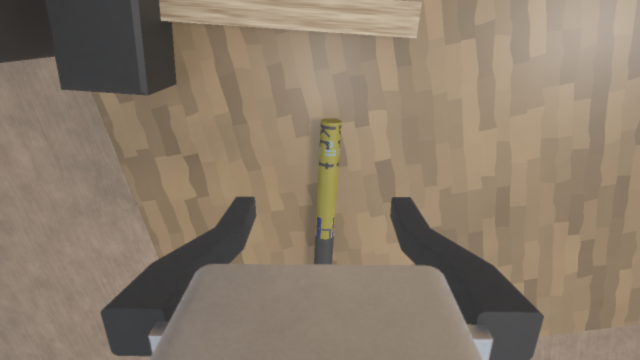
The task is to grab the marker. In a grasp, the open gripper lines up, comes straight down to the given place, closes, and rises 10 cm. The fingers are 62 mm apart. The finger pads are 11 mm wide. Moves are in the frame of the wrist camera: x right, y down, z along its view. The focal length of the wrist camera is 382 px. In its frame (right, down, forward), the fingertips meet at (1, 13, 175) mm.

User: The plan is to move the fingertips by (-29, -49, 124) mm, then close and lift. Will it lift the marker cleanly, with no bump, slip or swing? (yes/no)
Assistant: no

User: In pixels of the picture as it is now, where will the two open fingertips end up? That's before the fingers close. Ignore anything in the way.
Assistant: (245, 134) and (324, 134)

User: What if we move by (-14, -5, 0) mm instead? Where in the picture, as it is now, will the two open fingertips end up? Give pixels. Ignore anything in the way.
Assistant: (224, 195) and (359, 195)

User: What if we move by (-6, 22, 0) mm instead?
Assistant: (242, 255) and (376, 255)

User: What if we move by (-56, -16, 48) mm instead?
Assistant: (174, 173) and (280, 173)

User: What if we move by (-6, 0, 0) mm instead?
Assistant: (243, 207) and (378, 207)
